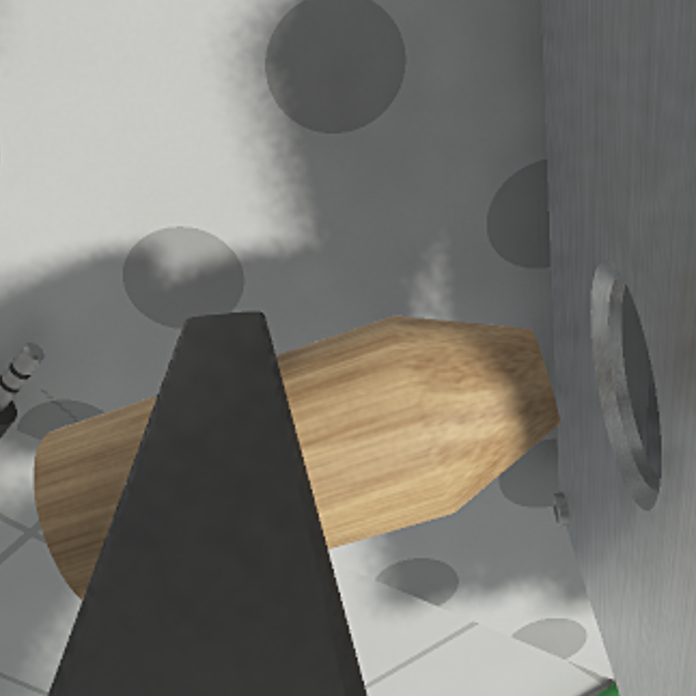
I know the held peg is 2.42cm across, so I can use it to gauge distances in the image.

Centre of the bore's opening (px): x=622, y=386
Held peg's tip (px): x=546, y=376
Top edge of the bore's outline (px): x=604, y=278
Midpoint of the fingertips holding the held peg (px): x=243, y=423
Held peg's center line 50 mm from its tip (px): x=152, y=499
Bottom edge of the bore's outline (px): x=641, y=493
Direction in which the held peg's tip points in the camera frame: [0.94, -0.29, -0.20]
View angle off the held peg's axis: 87.6°
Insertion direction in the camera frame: [0.98, -0.18, -0.10]
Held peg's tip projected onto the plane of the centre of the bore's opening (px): x=624, y=361

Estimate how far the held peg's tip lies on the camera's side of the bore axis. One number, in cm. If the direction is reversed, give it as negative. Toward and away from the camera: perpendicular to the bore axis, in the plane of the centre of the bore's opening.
0.31

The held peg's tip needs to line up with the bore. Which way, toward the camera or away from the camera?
Away

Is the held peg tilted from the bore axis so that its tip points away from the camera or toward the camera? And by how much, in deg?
Toward, 5.9°

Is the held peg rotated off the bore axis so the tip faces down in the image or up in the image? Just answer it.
Up
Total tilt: 8.9°
